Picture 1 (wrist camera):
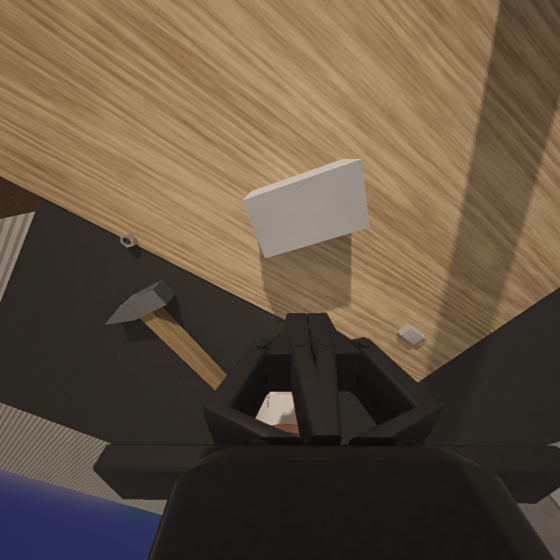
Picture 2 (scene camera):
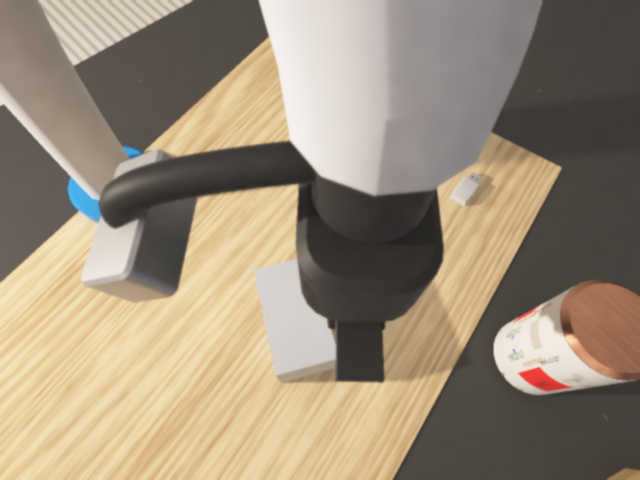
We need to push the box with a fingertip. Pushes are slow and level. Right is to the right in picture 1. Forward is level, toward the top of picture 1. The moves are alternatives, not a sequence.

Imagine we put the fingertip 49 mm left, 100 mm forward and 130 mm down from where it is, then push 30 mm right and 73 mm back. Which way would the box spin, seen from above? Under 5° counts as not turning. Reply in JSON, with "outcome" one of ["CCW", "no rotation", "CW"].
{"outcome": "CCW"}

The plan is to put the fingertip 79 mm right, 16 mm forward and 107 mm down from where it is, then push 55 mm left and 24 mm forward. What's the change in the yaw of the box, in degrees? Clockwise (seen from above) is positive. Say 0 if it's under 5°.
-32

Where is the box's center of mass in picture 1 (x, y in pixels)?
(304, 207)
